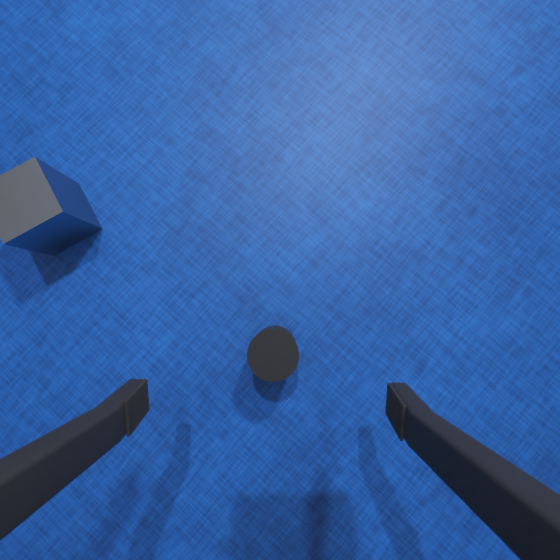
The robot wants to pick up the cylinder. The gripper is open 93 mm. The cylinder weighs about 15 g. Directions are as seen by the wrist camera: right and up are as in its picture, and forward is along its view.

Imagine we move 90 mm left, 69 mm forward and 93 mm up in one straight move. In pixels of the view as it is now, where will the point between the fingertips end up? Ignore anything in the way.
(126, 203)

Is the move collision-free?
No

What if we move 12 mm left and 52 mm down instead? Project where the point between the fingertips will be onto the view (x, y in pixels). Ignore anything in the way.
(236, 528)

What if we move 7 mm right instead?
(285, 396)

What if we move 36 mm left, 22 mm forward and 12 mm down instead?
(191, 402)

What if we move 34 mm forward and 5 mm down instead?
(269, 380)

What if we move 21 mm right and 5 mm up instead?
(320, 383)

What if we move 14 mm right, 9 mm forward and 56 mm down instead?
(301, 521)

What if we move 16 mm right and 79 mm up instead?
(308, 195)
